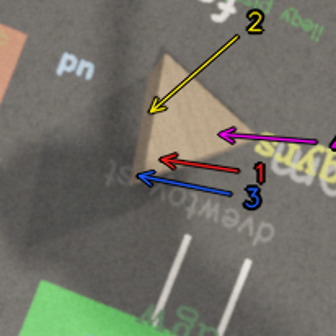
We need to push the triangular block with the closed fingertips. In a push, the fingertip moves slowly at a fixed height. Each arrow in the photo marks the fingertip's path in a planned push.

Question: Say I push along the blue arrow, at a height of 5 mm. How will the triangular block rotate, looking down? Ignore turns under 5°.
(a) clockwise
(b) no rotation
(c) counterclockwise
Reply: a
